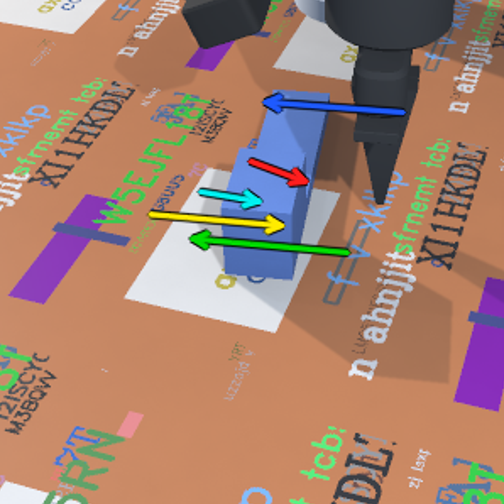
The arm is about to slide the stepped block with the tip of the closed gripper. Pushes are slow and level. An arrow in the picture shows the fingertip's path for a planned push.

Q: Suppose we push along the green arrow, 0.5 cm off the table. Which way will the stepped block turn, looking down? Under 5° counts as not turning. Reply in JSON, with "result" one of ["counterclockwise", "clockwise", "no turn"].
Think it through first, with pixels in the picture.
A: The push goes from (347, 252) to (193, 238).
In the picture, it goes mostly left.
The center of mass is at (275, 187). Projected to the push's height, it's at (275, 204).
The push's line passes below the center of mass.
Pushing left, below the center of mass, turns it clockwise.
Answer: {"result": "clockwise"}
